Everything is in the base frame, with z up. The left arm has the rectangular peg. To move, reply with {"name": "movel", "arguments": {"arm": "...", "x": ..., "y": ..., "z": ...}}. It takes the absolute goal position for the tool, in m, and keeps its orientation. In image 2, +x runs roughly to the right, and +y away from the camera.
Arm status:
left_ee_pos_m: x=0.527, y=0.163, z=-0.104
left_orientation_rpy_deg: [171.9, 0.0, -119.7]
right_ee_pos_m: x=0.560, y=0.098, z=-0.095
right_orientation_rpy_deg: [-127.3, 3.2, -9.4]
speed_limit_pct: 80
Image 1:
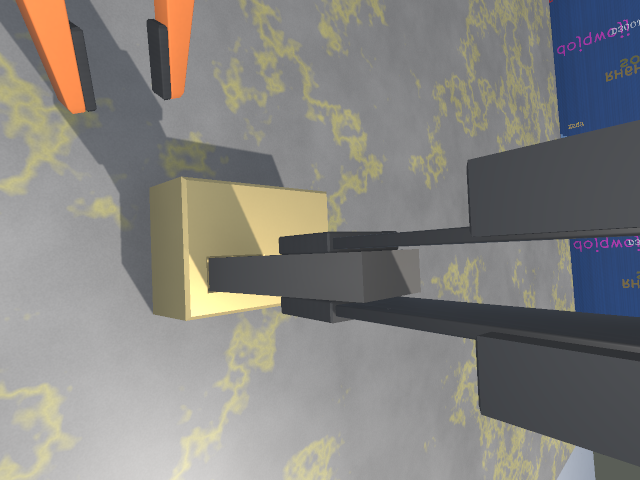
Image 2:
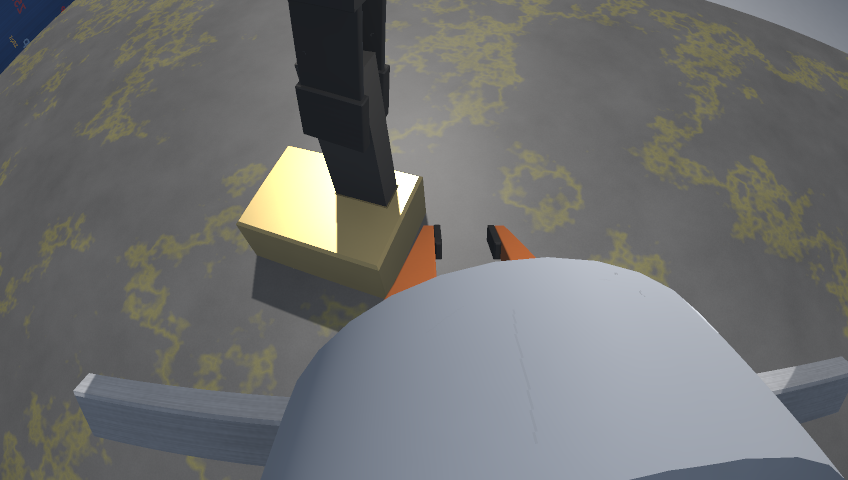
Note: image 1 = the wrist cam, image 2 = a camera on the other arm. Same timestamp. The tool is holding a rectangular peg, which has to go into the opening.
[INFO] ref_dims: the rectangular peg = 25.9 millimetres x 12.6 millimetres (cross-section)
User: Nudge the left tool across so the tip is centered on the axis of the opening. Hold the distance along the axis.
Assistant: {"name": "movel", "arguments": {"arm": "left", "x": 0.527, "y": 0.163, "z": -0.104}}
